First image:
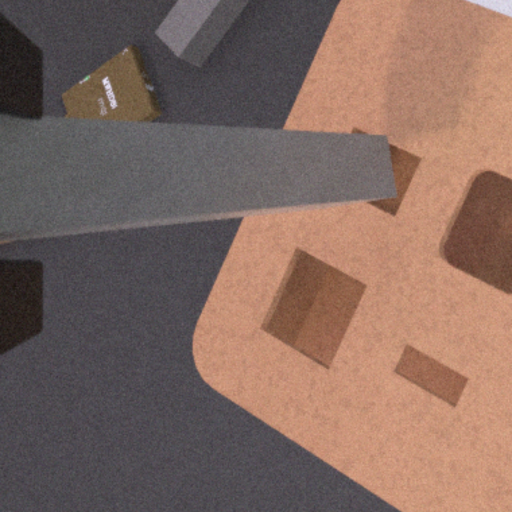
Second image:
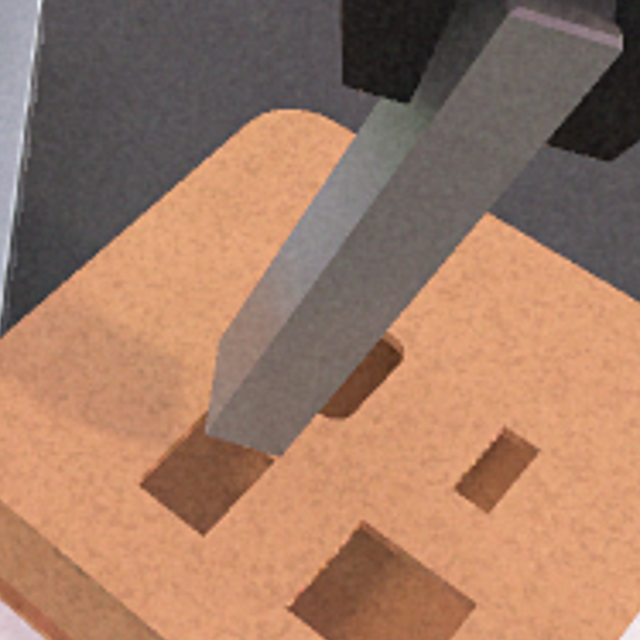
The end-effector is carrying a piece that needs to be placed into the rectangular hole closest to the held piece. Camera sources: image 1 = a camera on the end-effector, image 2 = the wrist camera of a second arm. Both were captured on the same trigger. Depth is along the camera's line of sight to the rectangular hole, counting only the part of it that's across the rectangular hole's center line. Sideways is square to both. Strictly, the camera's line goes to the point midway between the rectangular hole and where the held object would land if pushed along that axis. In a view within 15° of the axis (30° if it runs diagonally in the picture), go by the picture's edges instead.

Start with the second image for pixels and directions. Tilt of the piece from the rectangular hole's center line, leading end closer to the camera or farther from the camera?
Farther
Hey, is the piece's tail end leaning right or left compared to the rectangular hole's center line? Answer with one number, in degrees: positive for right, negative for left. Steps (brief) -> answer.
Leading end at (247, 400)
50 mm back along its center line: (414, 175)
If it were straight, that would be at (310, 132)
The difference has a component of 111.8 px right
At about 10.16 px/mm, that's 111.8 / 10.16 = 11.0 mm
Its tail end leans asin(11.0 / 50) = 13° that way, so its leading end points left
So: 13
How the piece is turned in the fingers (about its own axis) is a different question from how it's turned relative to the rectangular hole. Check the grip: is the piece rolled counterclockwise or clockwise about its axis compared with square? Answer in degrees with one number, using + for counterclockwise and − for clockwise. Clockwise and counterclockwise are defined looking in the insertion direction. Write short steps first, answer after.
Across its leading end, its midline runs from (214, 390) to (280, 410)
Square in the fingers, that would run from (215, 387) to (279, 413)
So it's rolled about 6° counterclockwise
So: 6
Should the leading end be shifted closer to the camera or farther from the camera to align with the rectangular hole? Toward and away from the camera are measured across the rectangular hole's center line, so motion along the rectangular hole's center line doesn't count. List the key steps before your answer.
The second image: leading end at (247, 400), rectangular hole at (205, 471)
The first image: leading end at (357, 172), rectangular hole at (373, 171)
Let g be the gap along the axis, d the offset away from the second image's camera, and s the offset to the right in the second image
s ≈ 3.3 mm
In the second image it looks 10.0 mm out along the axis: 0.52 g + 0.85 d - 0.01 s = 10.0
In the first image it looks 2.4 mm out along the axis: 0.53 g - 0.77 d - 0.35 s = 2.4
Solving: g = 12.6 mm, d = 4.1 mm
So: Closer
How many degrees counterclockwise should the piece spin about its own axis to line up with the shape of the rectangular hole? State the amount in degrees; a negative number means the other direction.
-31
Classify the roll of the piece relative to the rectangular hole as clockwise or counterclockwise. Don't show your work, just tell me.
Counterclockwise
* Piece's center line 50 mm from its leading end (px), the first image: (96, 180)
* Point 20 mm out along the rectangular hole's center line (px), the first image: (310, 144)
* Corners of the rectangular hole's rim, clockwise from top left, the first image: (353, 126), (421, 158), (394, 217), (328, 183)
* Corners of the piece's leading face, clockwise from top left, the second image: (221, 348), (285, 368), (274, 454), (208, 433)
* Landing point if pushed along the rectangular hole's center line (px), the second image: (235, 452)
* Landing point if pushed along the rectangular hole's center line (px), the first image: (393, 187)
